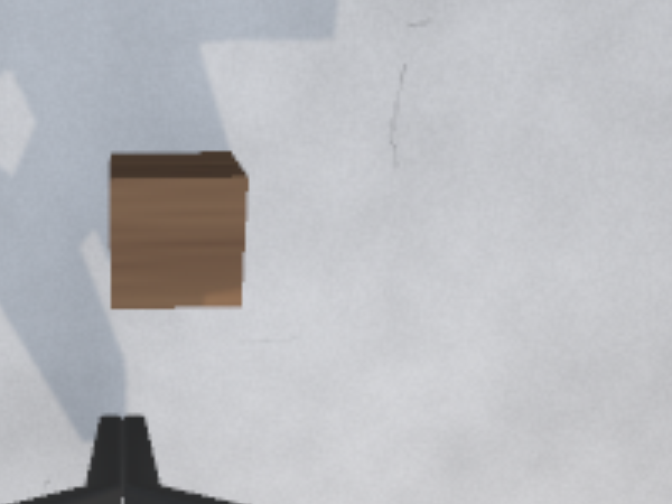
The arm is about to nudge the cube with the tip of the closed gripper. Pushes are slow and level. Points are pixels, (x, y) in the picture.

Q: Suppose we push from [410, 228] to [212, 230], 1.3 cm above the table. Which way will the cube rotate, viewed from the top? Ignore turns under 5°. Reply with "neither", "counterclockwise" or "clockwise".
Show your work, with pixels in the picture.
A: In the picture, it goes mostly left.
The center of mass is at [173, 227]. Projected to the push's height, it's at [174, 231].
The push's line passes through the center of mass.
Pushing left, through the center of mass, slides it with almost no turn.
Answer: neither
